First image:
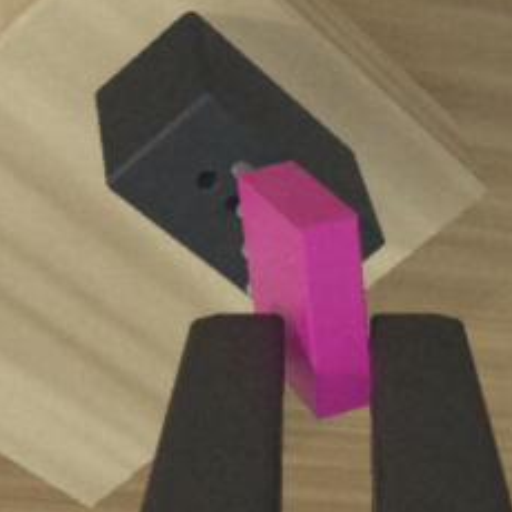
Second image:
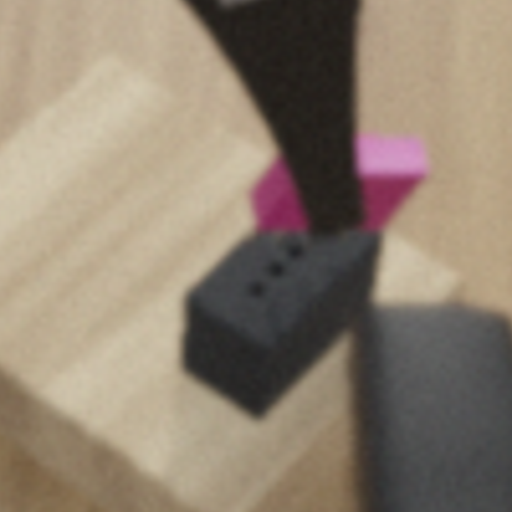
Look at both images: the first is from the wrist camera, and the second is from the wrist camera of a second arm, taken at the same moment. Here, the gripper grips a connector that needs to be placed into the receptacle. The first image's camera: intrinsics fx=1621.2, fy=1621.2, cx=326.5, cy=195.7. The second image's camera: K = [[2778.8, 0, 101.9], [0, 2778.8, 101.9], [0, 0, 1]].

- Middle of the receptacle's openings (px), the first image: (250, 216)
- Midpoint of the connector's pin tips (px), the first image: (247, 229)
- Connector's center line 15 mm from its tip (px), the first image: (314, 296)
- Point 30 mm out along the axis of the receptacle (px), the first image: (315, 472)
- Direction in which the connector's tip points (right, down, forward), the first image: [-0.37, -0.31, 0.88]
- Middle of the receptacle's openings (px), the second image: (286, 260)
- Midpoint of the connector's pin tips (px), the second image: (293, 240)
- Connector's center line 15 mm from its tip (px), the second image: (343, 175)
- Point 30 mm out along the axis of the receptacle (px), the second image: (306, 82)
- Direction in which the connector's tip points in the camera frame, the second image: [-0.30, 0.50, 0.81]
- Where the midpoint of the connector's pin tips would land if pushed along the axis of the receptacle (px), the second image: (291, 254)
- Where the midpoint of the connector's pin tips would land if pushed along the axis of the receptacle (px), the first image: (242, 210)

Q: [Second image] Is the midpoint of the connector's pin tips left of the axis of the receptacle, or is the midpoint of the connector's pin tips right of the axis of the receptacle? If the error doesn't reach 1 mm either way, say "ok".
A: ok

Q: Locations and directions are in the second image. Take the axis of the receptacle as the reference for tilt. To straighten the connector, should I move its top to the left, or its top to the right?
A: Top to the left

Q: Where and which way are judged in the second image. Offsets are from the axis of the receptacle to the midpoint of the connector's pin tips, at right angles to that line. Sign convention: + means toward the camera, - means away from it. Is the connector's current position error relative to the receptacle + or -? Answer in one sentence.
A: The error is -.

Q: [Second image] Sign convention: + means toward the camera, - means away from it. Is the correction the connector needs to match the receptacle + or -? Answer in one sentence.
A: The correction is +.

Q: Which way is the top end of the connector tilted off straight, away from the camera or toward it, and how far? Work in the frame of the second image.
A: Toward the camera, 7 degrees

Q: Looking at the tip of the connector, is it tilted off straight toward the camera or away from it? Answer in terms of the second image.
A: Away

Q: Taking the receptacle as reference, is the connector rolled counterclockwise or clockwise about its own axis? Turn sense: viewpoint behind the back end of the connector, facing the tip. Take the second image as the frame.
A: Clockwise

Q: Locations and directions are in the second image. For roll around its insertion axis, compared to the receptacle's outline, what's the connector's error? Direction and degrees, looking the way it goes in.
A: Clockwise 40°

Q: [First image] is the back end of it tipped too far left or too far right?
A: right

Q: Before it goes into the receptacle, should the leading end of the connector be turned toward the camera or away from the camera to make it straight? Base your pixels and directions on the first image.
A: toward

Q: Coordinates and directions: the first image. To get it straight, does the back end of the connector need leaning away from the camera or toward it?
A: Away from the camera
